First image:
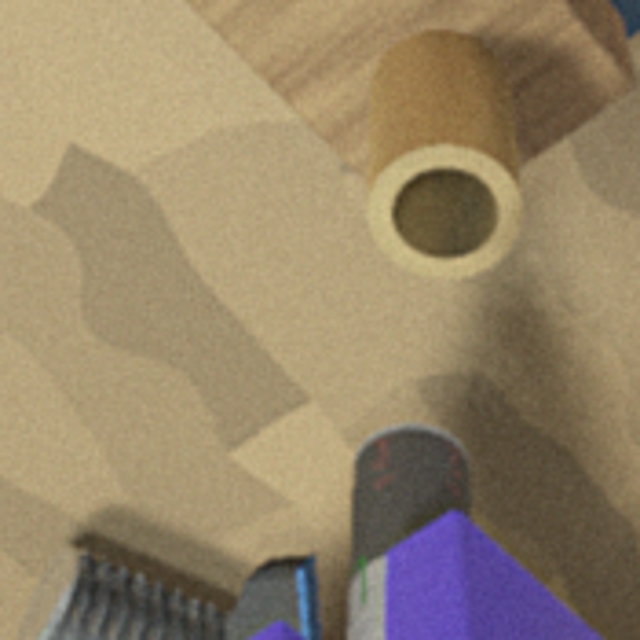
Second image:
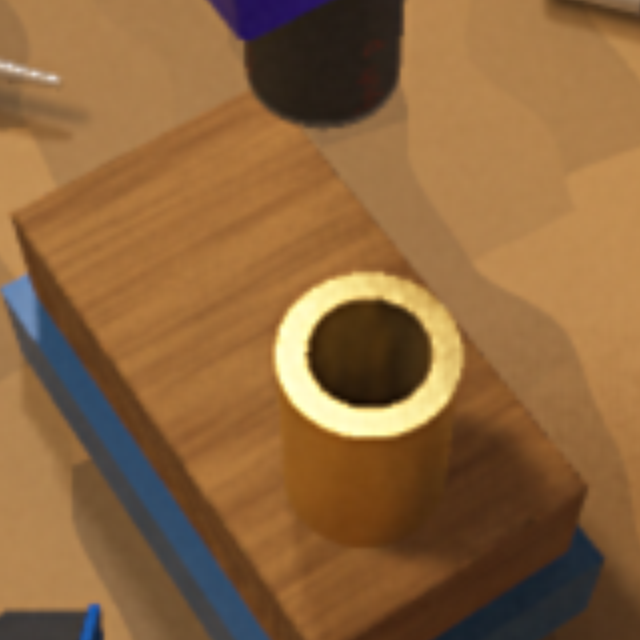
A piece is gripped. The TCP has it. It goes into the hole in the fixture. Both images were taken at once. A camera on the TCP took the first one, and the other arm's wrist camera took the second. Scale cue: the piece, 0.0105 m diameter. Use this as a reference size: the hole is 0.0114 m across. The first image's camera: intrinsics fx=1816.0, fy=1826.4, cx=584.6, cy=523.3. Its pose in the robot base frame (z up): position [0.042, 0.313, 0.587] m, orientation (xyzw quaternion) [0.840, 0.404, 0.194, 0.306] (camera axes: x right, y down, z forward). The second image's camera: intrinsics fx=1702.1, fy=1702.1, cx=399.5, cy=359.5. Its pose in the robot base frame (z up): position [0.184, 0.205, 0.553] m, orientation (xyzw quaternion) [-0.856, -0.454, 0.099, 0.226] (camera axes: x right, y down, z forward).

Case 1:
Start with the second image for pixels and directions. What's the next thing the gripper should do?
Move the piece 3.9 mm right. Then guide it straight in.
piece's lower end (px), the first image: (411, 466)
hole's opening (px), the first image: (445, 214)
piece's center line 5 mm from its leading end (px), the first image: (411, 503)
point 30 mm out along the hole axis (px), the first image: (452, 388)
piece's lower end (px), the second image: (323, 69)
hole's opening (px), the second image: (369, 353)
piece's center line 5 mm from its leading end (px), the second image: (322, 21)
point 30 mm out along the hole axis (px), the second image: (377, 155)
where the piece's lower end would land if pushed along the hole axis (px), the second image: (324, 355)
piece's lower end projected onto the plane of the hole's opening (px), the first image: (408, 219)
